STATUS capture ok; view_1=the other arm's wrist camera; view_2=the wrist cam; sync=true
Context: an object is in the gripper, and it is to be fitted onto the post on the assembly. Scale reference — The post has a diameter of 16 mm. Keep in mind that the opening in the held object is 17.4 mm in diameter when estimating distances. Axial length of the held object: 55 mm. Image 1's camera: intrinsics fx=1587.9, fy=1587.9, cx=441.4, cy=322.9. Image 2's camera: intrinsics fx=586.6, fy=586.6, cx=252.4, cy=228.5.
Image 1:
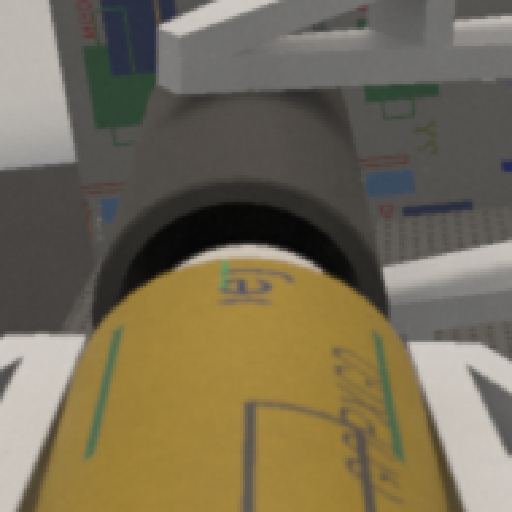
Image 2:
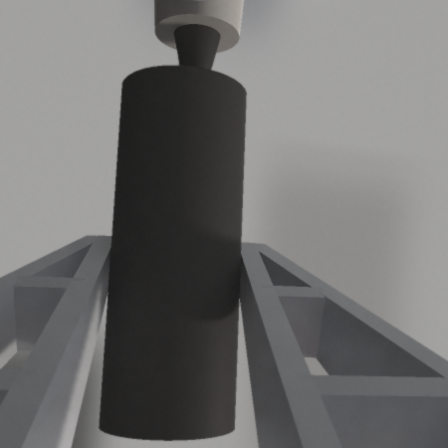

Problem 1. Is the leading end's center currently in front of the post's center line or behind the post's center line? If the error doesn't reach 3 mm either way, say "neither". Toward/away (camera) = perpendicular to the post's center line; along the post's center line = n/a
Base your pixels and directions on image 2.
neither
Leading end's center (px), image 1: (242, 321)
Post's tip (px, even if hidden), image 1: (249, 313)
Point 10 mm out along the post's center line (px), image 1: (250, 266)
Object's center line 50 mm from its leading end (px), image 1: (247, 142)
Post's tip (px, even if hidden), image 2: (195, 74)
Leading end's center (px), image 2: (185, 90)
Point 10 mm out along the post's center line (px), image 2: (192, 132)
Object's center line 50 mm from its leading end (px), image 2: (169, 396)
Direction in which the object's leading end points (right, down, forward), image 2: [0.03, -0.99, 0.14]
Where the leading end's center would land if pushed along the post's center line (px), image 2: (185, 75)
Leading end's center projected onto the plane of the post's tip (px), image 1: (241, 335)
